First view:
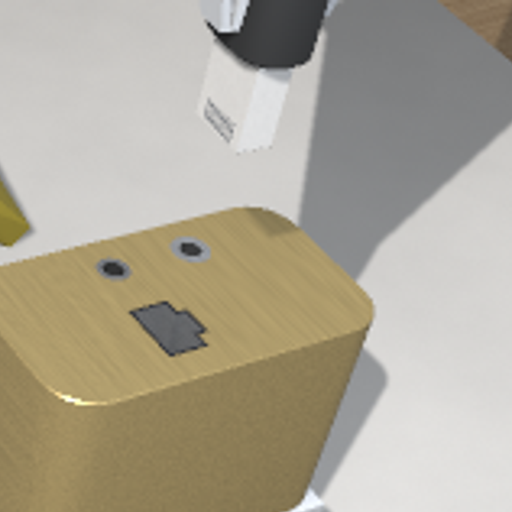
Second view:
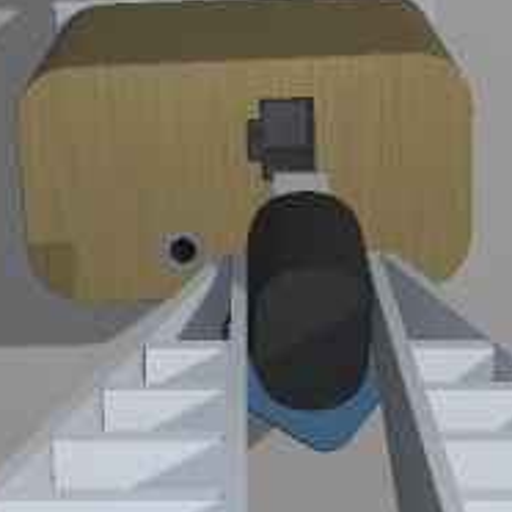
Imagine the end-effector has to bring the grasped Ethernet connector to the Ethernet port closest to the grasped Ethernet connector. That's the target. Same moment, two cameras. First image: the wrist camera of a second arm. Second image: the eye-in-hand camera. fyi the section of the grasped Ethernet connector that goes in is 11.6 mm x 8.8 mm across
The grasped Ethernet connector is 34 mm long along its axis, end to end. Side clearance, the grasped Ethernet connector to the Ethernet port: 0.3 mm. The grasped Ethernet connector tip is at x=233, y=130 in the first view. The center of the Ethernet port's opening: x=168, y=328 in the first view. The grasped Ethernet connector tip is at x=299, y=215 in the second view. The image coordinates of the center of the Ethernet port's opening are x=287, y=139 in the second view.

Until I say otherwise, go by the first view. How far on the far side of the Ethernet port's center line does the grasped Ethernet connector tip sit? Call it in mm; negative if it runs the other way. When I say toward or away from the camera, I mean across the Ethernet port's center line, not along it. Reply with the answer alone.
-2.6
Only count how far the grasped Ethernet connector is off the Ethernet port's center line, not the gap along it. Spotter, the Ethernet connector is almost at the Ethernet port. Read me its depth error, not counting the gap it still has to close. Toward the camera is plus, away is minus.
+2.6 mm
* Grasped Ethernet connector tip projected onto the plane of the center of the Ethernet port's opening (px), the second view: x=289, y=119
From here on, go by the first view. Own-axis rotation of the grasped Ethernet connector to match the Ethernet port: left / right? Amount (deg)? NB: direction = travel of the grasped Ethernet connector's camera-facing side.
Right, 2°
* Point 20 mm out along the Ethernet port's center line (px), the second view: x=292, y=183
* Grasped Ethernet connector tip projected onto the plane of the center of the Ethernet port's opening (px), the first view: x=176, y=339
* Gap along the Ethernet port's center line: 40.5 mm
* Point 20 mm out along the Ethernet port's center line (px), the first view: x=193, y=231
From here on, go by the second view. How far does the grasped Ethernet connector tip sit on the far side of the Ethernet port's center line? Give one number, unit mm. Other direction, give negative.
-3.3
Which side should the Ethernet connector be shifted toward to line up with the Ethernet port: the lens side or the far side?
the far side
